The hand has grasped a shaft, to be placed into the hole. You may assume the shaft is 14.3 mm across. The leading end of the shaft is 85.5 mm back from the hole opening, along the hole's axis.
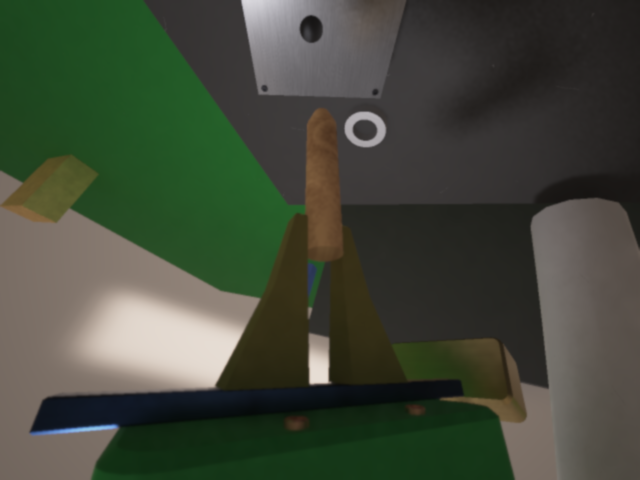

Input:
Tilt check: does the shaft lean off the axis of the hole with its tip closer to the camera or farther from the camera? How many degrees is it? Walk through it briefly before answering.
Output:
If it were straight, the shaft would be seen about 37° from end-on
It's seen about 37° from end-on
Its rear end leans 37 - 37 = 0°
So: 0°
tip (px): (321, 115)
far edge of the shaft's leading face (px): (321, 121)
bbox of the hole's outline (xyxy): [299, 15, 323, 43]
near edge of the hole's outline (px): (311, 15)
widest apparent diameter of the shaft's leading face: 16 px
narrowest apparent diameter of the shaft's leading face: 14 px
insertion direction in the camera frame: [-0.01, -0.89, 0.45]
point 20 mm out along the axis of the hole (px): (311, 46)
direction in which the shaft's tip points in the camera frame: [-0.01, -0.89, 0.45]
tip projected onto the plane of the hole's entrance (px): (320, 27)
